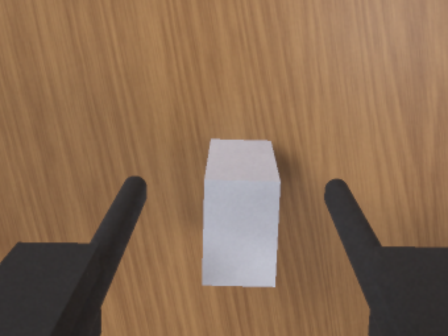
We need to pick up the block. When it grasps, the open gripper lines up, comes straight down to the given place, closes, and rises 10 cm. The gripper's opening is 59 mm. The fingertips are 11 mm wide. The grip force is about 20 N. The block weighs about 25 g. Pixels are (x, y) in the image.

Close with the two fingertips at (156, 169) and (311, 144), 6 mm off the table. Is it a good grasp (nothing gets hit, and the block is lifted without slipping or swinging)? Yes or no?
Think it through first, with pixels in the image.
Way in: clear.
The fingers overlap it by 27 mm from their tips.
Width at the pads: 23 mm
Once gripped, the pads press on it about 5° from head-on.
Weight: about 25 g
Center of mass: (239, 205), 15 mm horizontally from the middle of where it's gripped
The pads can hold that.
Answer: Yes
